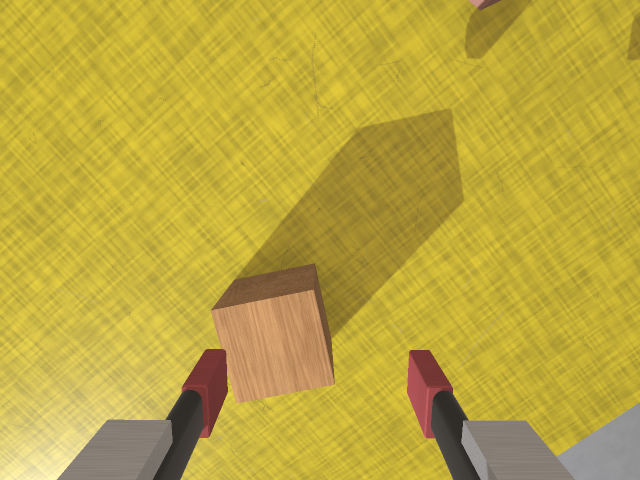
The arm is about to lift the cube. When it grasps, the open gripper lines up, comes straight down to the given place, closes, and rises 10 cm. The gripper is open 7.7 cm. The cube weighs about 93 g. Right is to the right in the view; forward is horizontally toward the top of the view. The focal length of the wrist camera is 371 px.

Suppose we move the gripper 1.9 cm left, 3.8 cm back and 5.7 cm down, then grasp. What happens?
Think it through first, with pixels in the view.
Open fingertips: (222, 379) and (350, 379)
Their height above the table: 3.0 cm
Way in: clear.
The fingers overlap it by 2.4 cm from their tips.
They meet a corner or a slope.
That's too steep for friction to hold.
Answer: It slips out as the fingers close.
